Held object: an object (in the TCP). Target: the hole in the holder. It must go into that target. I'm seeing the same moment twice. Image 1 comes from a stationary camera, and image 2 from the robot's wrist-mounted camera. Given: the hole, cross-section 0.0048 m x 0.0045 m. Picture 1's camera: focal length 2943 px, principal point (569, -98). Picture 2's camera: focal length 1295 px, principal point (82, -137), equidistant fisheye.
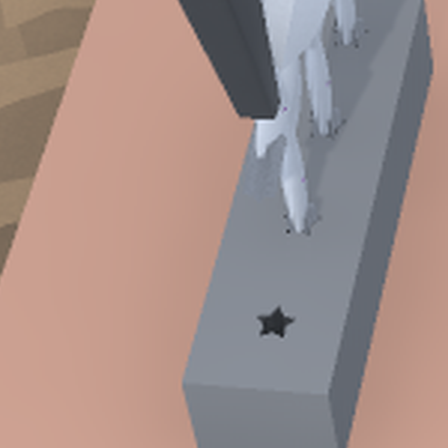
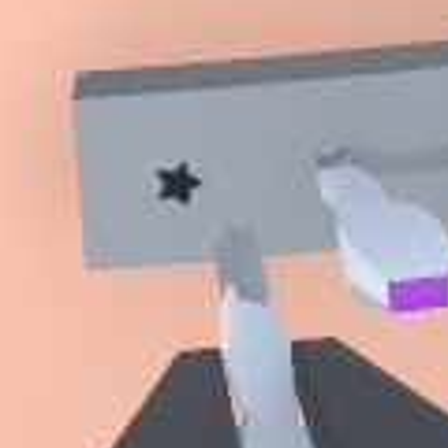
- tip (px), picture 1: (259, 190)
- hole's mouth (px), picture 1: (275, 323)
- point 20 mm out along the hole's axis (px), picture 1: (255, 229)
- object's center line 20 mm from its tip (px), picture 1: (277, 94)
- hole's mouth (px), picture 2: (178, 184)
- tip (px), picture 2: (237, 238)
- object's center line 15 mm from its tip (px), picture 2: (254, 331)
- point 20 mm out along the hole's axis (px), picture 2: (187, 238)
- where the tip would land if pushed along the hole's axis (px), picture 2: (219, 178)
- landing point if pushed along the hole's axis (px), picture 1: (280, 295)
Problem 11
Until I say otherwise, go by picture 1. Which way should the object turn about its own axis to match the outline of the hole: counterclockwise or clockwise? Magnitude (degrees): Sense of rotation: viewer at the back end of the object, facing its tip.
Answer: counterclockwise, 27°
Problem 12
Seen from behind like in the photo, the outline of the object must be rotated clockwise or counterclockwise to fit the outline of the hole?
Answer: counterclockwise
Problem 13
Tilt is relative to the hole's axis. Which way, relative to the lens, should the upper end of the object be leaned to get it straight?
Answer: Away from the lens
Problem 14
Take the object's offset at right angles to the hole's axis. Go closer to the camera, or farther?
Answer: Closer.
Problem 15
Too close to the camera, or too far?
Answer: Too far.
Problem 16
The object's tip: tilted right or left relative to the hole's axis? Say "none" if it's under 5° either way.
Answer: left
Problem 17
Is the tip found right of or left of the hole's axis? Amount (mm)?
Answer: right, 1 mm
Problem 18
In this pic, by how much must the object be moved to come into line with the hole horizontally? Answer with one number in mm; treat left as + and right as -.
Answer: +1 mm
